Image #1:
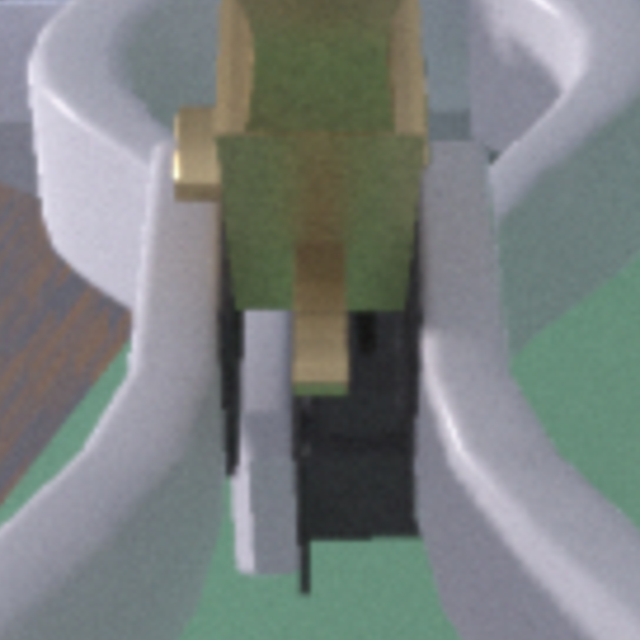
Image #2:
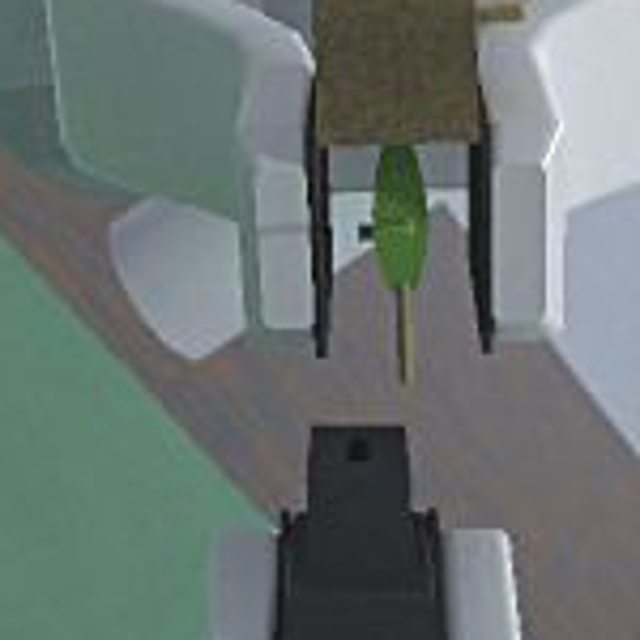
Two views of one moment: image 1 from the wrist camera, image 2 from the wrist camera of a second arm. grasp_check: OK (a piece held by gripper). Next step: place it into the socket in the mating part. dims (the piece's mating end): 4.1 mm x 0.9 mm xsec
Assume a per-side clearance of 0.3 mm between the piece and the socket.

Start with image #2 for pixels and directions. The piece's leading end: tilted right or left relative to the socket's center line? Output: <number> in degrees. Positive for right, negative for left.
1

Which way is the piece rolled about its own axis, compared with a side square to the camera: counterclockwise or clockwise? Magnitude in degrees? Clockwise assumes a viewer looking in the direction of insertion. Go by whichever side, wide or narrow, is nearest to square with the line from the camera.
Hard to tell from this view: somewhere between 21 degrees clockwise and 12 degrees counterclockwise. A closer look or another angle would help.

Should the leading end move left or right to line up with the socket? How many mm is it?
Left, 3.2 mm

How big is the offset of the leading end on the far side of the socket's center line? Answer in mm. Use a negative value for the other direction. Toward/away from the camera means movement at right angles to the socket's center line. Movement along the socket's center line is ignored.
0.9

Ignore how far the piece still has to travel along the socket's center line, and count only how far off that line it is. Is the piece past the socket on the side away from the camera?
Yes

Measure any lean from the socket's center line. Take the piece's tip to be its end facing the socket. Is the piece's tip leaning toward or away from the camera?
It's leaning toward the camera.

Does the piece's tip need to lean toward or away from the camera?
It needs to lean away from the camera.
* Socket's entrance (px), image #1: (366, 324)
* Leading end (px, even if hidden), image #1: (320, 306)
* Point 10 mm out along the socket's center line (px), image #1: (365, 256)
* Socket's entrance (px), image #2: (358, 450)
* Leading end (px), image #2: (405, 378)
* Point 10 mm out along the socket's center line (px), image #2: (356, 305)
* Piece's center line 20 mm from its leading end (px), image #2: (395, 80)
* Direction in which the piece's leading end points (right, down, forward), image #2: [0.04, 1.00, 0.04]
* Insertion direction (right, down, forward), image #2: [0.02, 0.99, 0.14]
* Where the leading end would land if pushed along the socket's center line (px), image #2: (405, 445)
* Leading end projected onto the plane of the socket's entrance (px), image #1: (321, 336)
